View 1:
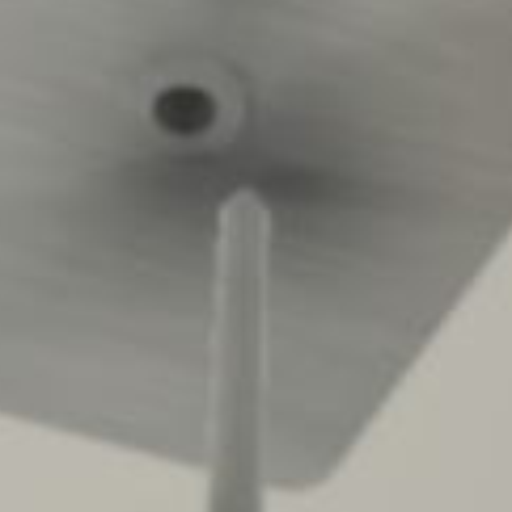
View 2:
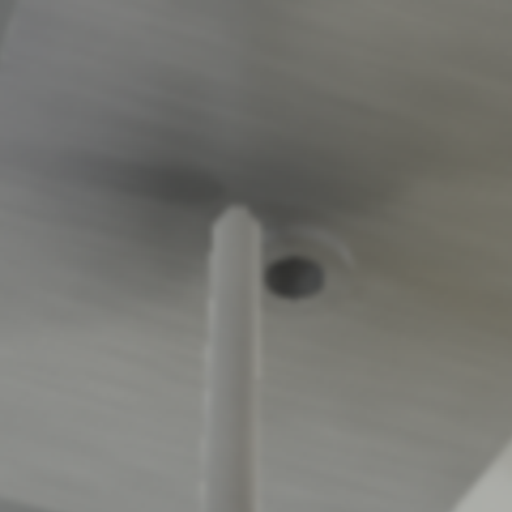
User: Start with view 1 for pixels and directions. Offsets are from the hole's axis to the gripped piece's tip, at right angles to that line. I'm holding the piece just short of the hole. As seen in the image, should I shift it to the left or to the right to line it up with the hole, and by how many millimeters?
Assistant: To the left, 6.3 mm
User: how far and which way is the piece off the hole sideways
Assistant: 6.3 mm right
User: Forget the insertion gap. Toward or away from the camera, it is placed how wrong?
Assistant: Too far away from the camera
